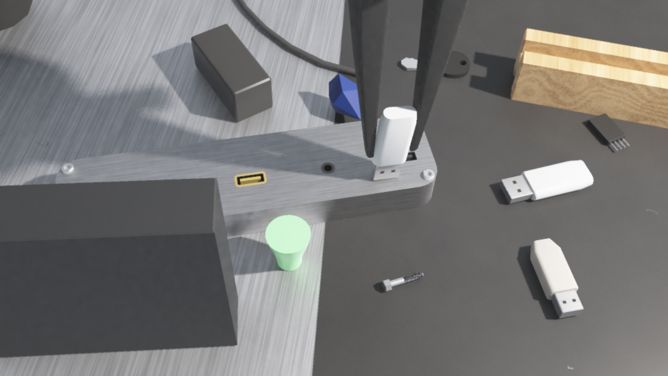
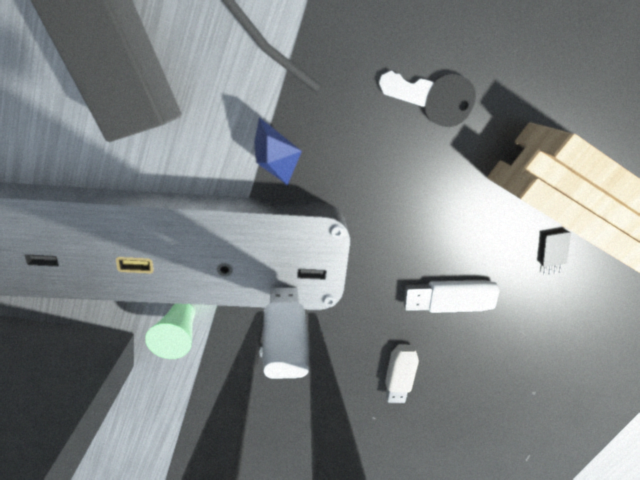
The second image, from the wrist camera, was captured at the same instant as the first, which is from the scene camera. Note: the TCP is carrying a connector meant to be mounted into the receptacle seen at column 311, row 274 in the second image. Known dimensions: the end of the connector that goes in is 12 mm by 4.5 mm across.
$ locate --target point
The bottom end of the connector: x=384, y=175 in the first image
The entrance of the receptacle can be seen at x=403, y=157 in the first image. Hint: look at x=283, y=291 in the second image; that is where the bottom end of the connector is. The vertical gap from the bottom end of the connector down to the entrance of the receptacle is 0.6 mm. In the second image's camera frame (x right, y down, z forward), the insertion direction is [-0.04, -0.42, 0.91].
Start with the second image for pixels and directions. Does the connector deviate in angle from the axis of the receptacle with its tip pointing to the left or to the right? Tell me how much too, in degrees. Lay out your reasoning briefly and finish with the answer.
Tip at x=283, y=291
30 mm back along its center line: x=285, y=340
If it were straight, that would be at x=280, y=339
The difference has a component of 5.4 px to the right
At about 2.79 px/mm, that's 5.4 / 2.79 = 1.9 mm
Its tail end leans asin(1.9 / 30) = 4° that way, so its tip points to the left
Final answer: left, 4°
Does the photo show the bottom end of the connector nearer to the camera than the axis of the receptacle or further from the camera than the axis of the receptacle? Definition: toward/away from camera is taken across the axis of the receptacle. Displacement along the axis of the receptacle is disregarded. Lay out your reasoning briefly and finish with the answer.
The second image: tip at x=283, y=291, receptacle at x=311, y=274
The first image: tip at x=384, y=175, receptacle at x=403, y=157
Let g be the gap along the axis, d the offset away from the second image's camera, and s the offset to the right in the second image
s ≈ -11.8 mm
In the second image it looks 7.1 mm out along the axis: 0.52 g + 0.85 d + 0.06 s = 7.1
In the first image it looks -9.6 mm out along the axis: 0.63 g - 0.71 d + 0.32 s = -9.6
Solving: g = 0.7 mm, d = 8.8 mm
Final answer: further
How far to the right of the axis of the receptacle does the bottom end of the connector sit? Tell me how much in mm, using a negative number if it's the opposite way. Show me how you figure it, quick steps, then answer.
Tip at x=283, y=291, receptacle at x=311, y=274
Gap along the axis ≈ 0.6 mm
Pushed straight in, it lands at x=284, y=291
Its miss has a component of 27.5 px to the left
Scale that way ≈ 2.33 px/mm
Offset = 27.5 / 2.33 = 11.8 mm
Final answer: -11.8
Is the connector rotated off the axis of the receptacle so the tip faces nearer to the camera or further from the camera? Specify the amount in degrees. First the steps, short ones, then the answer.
If it were straight, the connector would be seen about 34° from end-on
It's seen about 35° from end-on
Its tail end leans 35 - 34 = 1° further from the camera, so its tip points nearer to the camera
Final answer: nearer, 1°
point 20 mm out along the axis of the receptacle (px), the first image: x=407, y=129
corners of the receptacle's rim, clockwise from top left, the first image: x=389, y=155, x=414, y=151, x=417, y=159, x=391, y=163
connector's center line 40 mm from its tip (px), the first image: x=398, y=118
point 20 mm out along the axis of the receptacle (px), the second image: x=313, y=301
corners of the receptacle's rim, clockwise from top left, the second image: x=297, y=268, x=327, y=269, x=326, y=280, x=296, y=278
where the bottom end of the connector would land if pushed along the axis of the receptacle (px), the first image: x=384, y=176
